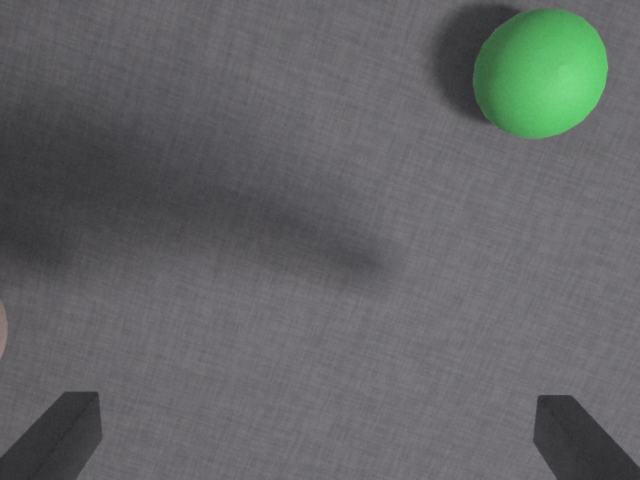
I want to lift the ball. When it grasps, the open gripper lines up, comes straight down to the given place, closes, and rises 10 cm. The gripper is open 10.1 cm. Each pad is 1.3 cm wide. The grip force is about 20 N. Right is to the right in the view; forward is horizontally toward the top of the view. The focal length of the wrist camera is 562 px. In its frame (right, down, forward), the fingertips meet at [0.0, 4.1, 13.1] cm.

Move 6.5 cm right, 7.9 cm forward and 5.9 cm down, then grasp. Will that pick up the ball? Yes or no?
Yes

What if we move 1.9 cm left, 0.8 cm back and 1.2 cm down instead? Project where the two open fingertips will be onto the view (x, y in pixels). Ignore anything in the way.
[49, 420] and [442, 423]

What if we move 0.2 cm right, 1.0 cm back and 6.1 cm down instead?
[177, 345] and [471, 348]
